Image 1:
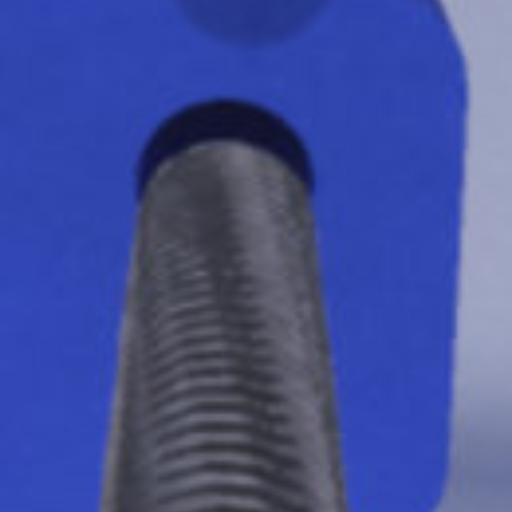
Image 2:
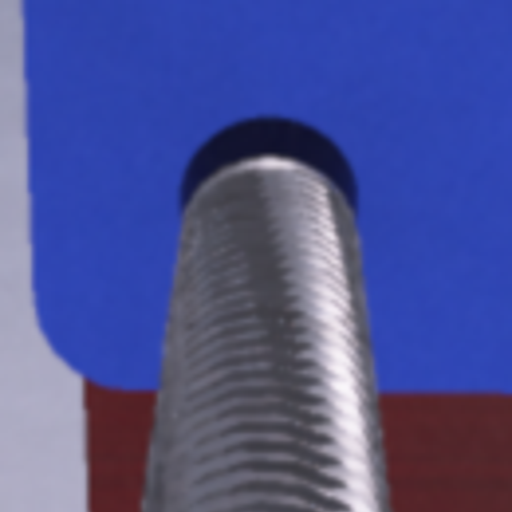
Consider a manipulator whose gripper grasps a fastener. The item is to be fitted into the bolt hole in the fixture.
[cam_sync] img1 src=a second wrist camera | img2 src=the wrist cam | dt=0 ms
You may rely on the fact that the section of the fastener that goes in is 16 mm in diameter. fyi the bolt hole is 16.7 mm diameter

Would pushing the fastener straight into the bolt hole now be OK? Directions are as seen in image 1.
Yes. It's lined up and straight, so slide it straight in.
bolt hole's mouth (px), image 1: (224, 184)
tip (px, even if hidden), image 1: (224, 222)
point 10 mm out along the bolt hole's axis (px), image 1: (224, 218)
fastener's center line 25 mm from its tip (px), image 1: (224, 327)
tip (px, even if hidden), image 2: (268, 240)
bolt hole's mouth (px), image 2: (268, 202)
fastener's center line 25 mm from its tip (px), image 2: (267, 342)
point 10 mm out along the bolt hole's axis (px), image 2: (268, 236)
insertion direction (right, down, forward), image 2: [-0.02, -0.52, 0.85]
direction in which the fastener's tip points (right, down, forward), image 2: [-0.02, -0.52, 0.85]
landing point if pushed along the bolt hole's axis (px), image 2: (268, 202)
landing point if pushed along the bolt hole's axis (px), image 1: (224, 184)
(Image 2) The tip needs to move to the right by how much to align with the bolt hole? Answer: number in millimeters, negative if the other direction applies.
0.0
